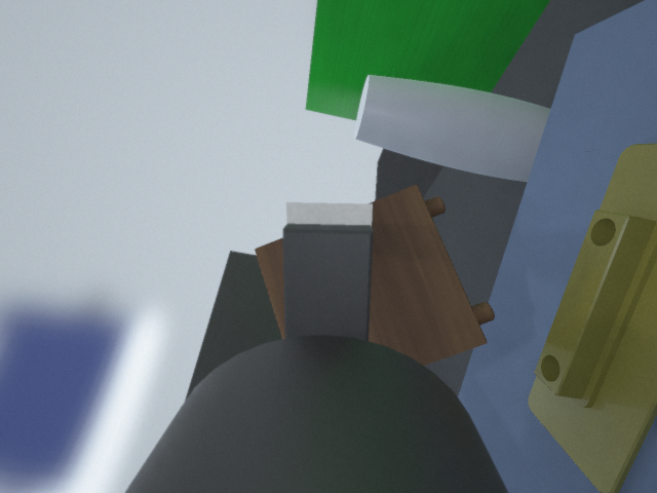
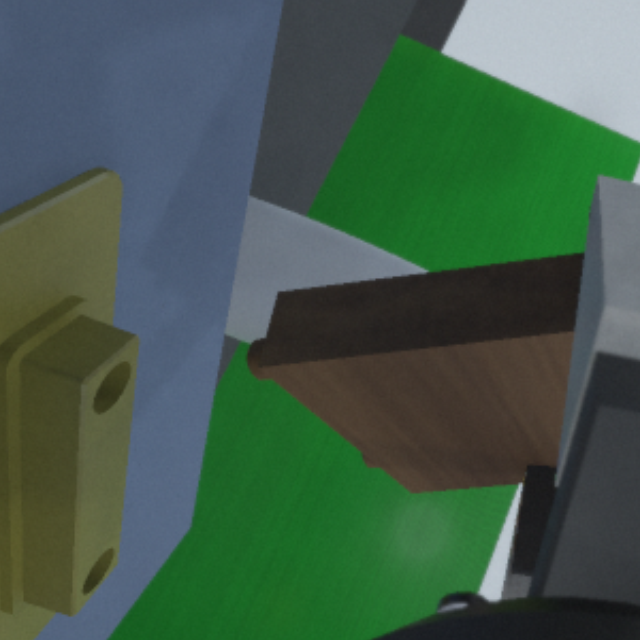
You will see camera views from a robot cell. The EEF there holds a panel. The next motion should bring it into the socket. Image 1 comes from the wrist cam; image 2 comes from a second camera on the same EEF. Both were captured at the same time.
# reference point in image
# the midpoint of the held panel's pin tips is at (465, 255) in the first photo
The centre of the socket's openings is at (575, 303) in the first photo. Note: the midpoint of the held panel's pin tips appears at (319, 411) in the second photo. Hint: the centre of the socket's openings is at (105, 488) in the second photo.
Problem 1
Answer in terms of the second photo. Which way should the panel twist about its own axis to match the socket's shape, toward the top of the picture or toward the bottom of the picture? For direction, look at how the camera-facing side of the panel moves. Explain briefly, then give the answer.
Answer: Across its leading end, its midline runs from (316, 427) to (322, 396)
Matched to the socket, that would run from (312, 423) to (326, 400)
So it's rolled about 26° toward the bottom of the picture
Final answer: Up
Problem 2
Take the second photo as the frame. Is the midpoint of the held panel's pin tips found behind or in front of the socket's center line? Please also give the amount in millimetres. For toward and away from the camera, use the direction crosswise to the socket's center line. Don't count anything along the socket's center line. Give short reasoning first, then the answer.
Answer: The second photo: leading end at (319, 411), socket at (105, 488)
The first photo: leading end at (465, 255), socket at (575, 303)
Let g be the gap along the axis, d the offset away from the second photo's camera, and s the offset downward in the second photo
s ≈ -21.9 mm
In the second photo it looks 24.1 mm out along the axis: 0.95 g + 0.32 d + 0.03 s = 24.1
In the first photo it looks -10.1 mm across the axis (down is positive): -0.91 d - 0.4 s = -10.1
Solving: g = 19.1 mm, d = 20.7 mm
Final answer: Behind, 20.7 mm
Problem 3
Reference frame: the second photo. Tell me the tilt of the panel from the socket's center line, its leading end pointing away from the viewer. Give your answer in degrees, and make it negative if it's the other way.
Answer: +25
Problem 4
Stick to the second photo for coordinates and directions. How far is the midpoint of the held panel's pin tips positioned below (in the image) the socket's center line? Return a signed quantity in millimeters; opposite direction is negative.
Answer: -21.9
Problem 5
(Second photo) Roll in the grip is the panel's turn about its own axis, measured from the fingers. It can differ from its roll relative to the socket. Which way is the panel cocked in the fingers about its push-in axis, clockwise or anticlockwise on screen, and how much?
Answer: anticlockwise, 26°
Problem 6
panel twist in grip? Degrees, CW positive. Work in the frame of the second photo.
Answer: -26°
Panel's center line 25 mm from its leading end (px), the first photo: (398, 280)
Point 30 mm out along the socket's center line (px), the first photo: (471, 285)
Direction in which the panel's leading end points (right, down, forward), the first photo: [0.93, -0.36, -0.07]
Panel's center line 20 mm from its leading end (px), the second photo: (422, 400)
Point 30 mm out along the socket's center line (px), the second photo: (308, 557)
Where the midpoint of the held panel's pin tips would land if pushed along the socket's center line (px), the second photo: (217, 374)
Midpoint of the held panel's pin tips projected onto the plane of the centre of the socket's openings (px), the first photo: (515, 264)
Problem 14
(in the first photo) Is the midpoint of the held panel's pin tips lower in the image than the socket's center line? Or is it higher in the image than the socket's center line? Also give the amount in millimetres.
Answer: Higher, 8.7 mm
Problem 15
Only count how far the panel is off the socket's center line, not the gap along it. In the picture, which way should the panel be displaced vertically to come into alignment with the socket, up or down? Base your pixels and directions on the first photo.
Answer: Down
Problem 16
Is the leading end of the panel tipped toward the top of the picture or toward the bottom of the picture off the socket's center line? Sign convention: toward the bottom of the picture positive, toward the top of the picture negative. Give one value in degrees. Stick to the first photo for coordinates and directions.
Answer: -31
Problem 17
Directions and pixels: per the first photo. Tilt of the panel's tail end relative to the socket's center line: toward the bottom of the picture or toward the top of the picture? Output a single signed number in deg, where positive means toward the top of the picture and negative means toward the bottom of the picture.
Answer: -31
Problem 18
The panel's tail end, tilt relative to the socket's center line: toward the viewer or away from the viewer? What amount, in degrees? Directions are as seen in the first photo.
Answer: Away, 10°
